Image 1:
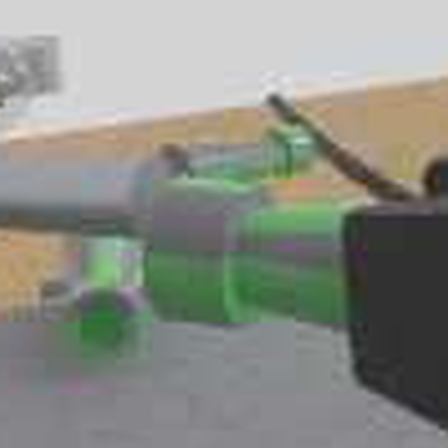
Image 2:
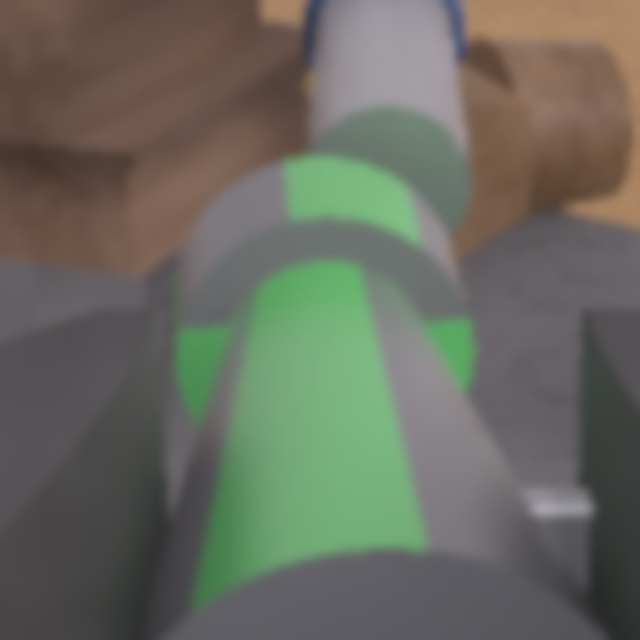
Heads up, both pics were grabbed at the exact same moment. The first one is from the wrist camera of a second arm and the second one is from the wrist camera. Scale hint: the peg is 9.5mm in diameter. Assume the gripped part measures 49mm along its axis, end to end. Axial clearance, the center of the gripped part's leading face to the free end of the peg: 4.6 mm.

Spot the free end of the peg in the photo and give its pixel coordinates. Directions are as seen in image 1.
(153, 198)

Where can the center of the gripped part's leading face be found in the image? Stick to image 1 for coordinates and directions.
(174, 248)

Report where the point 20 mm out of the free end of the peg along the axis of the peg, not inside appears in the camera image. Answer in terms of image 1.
(316, 206)

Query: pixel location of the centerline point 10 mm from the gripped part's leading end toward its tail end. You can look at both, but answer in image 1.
(259, 258)

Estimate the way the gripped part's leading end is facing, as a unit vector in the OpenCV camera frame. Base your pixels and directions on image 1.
[-0.91, -0.08, 0.42]

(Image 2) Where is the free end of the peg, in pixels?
(387, 186)

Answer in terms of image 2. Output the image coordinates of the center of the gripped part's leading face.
(317, 286)

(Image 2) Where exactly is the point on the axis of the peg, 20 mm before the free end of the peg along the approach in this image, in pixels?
(389, 304)

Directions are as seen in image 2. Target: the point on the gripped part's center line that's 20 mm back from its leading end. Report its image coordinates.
(336, 448)

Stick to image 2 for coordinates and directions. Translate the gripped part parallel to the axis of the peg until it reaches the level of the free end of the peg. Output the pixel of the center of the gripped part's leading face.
(318, 259)

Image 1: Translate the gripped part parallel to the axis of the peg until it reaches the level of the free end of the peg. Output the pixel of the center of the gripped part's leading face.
(138, 245)

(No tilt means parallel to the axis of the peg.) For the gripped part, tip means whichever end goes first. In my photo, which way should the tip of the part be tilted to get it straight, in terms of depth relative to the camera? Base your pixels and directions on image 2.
Away from the camera

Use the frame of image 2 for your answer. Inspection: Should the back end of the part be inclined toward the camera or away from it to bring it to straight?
The back end should be inclined 3° toward the camera.

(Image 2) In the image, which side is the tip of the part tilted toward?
Left

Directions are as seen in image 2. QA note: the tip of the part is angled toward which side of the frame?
Left

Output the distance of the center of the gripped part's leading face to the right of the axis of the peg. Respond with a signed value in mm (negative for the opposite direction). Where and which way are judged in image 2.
-3.8

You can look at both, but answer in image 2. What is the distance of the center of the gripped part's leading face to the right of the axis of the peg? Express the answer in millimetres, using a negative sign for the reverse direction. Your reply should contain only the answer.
-3.8

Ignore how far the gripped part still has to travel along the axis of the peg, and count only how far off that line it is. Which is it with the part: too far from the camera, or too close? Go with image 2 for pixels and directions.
Too far from the camera, 4.5 mm.

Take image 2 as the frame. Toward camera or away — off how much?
4.5 mm away from the camera.

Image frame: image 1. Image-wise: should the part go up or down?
Up

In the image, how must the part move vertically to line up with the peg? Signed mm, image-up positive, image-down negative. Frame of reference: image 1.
+5.4 mm
